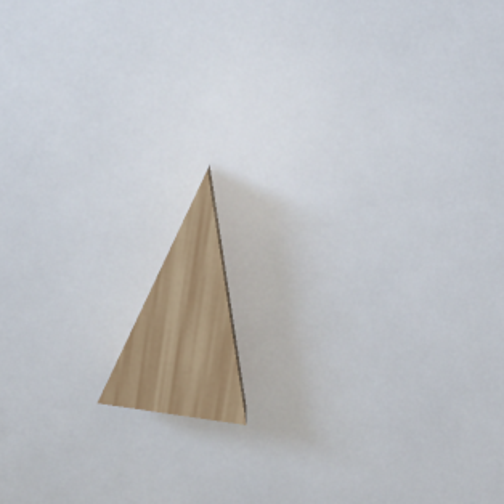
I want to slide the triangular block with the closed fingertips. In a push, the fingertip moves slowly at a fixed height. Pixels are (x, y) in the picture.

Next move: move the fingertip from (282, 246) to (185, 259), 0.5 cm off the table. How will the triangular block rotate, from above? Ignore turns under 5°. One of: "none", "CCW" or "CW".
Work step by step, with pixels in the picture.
In the picture, it goes mostly left.
The center of mass is at (184, 330).
The push's line passes above the center of mass.
Pushing left, above the center of mass, turns it counterclockwise.
Answer: CCW
